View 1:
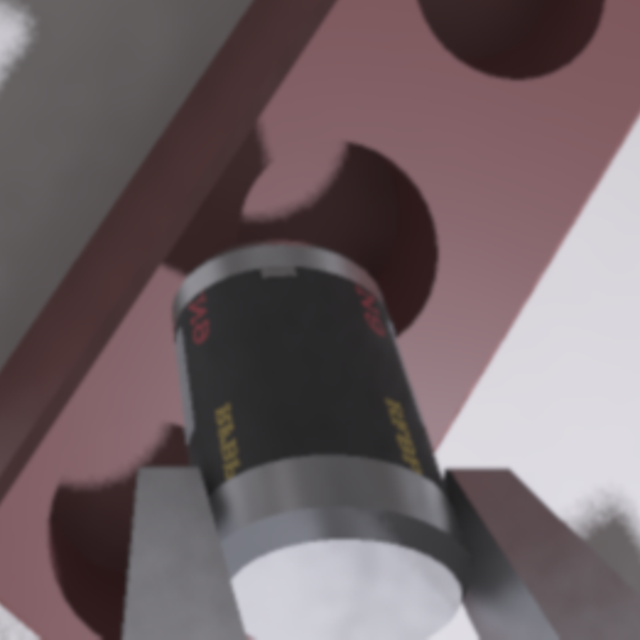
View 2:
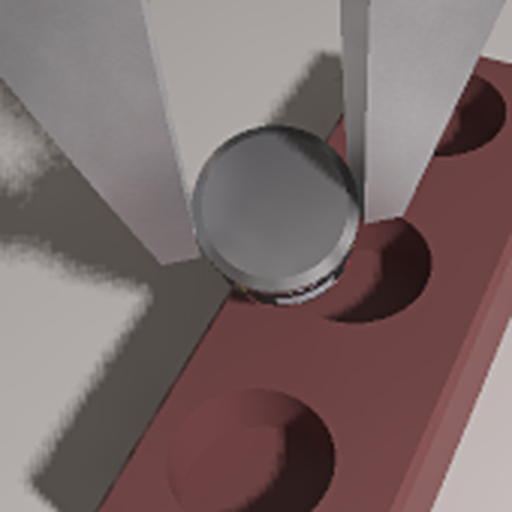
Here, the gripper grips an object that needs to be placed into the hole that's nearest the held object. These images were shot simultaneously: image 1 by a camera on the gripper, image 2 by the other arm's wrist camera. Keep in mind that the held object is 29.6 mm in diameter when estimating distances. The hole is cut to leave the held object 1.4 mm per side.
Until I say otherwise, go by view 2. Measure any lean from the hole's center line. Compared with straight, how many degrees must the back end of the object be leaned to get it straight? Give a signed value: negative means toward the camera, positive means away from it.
+33°
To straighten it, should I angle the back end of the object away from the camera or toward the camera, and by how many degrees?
Away from the camera, 33 degrees
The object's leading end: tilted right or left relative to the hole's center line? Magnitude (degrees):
Left, 1 deg
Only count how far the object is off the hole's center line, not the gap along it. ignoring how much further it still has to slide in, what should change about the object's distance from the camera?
make it farther
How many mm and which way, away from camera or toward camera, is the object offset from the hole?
2.8 mm toward the camera.
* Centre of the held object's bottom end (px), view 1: (272, 299)
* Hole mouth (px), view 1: (338, 245)
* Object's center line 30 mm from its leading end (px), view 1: (333, 565)
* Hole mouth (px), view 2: (356, 263)
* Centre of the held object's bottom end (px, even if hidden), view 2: (281, 234)
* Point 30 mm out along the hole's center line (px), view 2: (349, 165)
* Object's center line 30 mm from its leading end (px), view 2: (275, 208)
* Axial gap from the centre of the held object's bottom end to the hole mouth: 15.0 mm
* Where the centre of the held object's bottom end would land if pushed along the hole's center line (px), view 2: (288, 280)
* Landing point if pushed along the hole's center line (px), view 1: (244, 251)
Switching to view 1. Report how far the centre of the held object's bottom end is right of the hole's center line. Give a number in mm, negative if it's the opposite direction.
-15.3
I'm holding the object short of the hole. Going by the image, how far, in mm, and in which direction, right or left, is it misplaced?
15.3 mm, left
